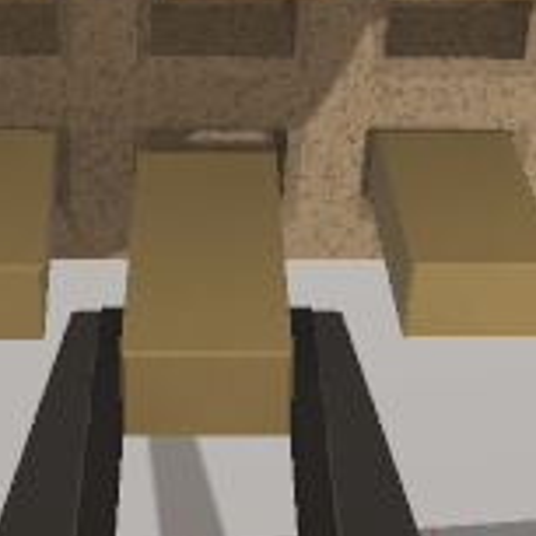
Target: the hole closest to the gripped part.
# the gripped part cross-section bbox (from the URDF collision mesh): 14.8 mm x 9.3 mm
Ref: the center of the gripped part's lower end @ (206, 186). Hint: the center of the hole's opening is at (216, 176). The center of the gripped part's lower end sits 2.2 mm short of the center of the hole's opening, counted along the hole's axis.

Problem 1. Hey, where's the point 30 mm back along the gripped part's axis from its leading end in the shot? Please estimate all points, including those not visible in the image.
(206, 391)

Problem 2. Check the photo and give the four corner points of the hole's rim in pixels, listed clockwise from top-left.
(147, 138), (289, 139), (283, 212), (144, 212)

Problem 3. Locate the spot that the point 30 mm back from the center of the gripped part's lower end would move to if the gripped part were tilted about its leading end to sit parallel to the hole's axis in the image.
(223, 411)

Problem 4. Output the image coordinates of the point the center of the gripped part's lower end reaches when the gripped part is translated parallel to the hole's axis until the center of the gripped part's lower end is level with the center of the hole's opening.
(205, 173)

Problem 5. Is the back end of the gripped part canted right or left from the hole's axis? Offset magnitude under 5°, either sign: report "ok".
ok

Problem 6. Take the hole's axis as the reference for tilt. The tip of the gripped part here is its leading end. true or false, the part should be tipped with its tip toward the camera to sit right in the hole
true

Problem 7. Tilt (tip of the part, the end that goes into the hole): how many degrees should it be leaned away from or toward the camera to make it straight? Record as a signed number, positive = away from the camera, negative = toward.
-4.5°

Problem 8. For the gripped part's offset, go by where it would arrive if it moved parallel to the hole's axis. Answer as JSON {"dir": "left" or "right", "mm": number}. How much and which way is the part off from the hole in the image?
{"dir": "left", "mm": 1}

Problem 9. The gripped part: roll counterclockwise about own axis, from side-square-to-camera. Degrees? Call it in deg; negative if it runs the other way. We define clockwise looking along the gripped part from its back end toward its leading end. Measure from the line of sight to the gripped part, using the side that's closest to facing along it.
0.0
